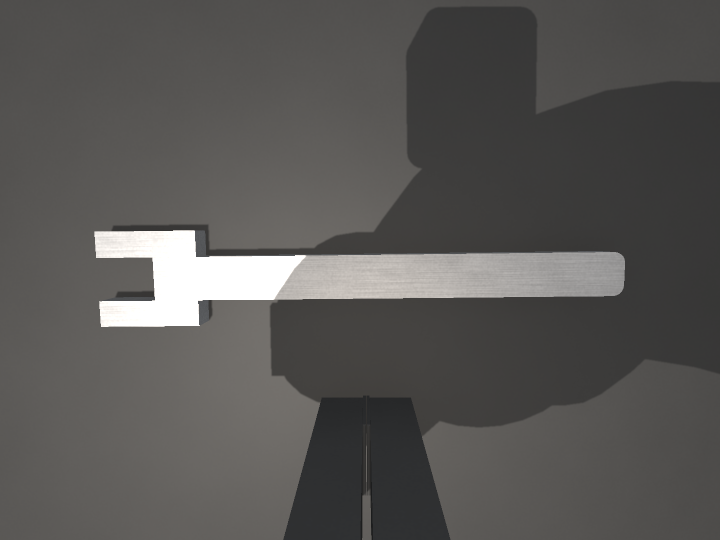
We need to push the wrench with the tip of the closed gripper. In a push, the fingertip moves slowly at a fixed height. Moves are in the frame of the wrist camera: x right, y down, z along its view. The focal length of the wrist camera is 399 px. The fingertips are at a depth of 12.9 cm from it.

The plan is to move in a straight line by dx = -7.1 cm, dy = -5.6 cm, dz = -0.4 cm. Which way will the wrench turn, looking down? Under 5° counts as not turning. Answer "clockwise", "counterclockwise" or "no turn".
clockwise
